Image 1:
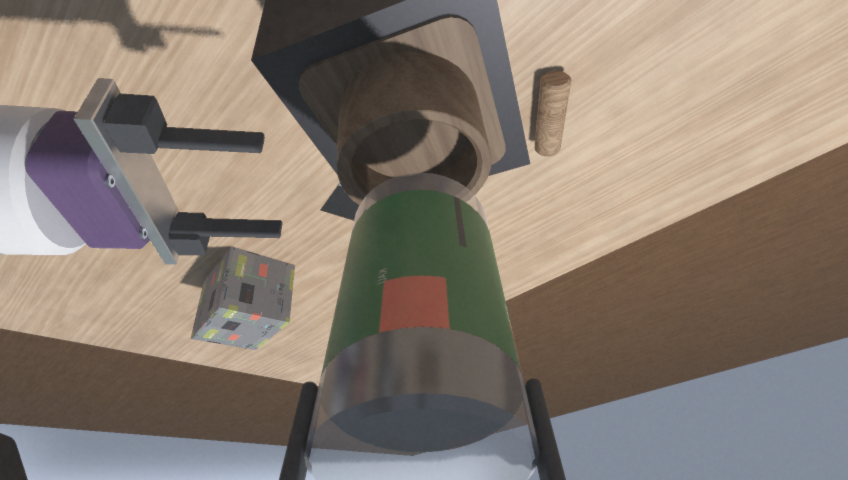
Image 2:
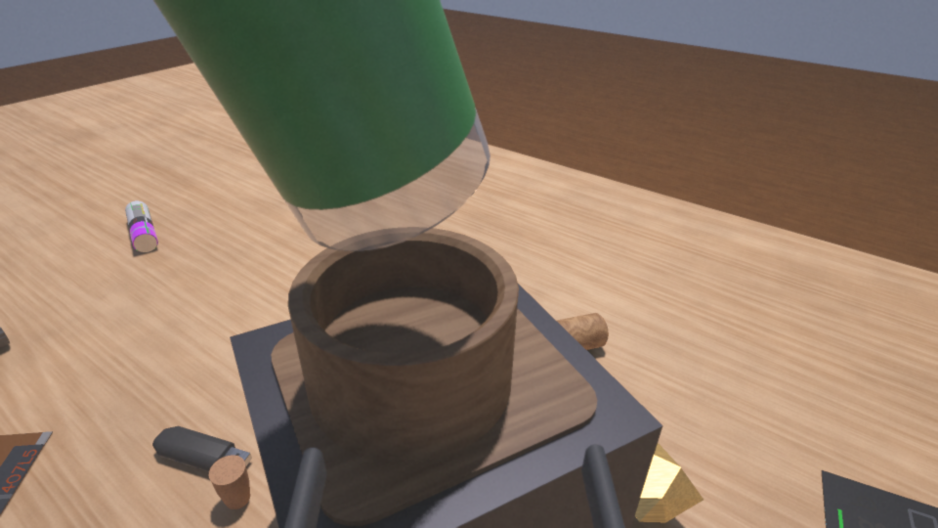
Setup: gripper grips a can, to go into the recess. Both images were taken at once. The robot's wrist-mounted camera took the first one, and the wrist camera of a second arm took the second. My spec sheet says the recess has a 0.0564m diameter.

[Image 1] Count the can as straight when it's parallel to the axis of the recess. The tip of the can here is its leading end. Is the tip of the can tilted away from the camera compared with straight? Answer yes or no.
yes

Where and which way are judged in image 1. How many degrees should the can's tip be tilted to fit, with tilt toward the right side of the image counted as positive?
-3°

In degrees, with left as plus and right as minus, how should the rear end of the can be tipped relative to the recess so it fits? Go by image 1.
-3°

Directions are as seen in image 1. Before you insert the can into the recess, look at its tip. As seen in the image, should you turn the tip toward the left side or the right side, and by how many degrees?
The left side, 3 degrees
